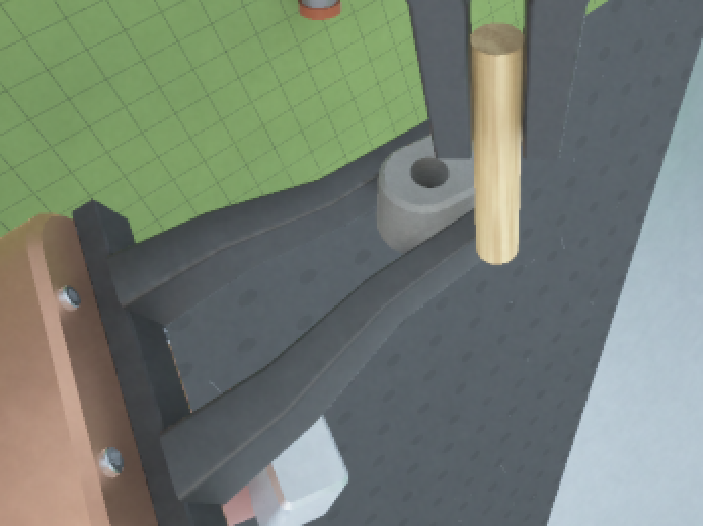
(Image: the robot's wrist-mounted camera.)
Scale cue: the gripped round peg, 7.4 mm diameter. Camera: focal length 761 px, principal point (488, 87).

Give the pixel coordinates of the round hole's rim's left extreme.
(410, 168)
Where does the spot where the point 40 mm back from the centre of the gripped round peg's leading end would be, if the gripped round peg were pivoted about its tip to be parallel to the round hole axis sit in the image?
(538, 89)
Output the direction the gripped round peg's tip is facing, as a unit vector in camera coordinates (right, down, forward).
[0.01, 0.76, 0.65]
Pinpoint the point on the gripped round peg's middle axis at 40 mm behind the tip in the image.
(497, 72)
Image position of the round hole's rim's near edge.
(426, 187)
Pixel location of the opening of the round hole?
(429, 172)
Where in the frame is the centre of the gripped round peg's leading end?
(497, 246)
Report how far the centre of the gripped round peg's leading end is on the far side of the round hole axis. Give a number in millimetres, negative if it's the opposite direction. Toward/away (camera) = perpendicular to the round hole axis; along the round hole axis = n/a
-18.1
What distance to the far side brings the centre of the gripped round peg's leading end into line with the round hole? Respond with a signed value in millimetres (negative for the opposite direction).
18.1
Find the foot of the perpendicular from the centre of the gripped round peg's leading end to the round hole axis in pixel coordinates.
(432, 154)
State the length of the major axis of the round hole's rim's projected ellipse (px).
39 px
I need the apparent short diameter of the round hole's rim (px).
31 px
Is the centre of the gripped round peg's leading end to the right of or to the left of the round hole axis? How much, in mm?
right, 15.1 mm
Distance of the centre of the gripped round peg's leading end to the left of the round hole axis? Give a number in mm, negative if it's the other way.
-15.1
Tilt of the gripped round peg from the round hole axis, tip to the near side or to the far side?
near side
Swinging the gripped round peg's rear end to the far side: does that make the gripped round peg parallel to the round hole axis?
no
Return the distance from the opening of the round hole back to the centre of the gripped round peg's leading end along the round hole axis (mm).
5.7 mm
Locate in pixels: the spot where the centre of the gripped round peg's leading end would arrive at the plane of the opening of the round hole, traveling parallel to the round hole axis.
(492, 263)
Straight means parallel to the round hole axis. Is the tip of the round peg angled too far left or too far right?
Too far right
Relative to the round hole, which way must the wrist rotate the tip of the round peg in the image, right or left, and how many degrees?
Left, 9 degrees
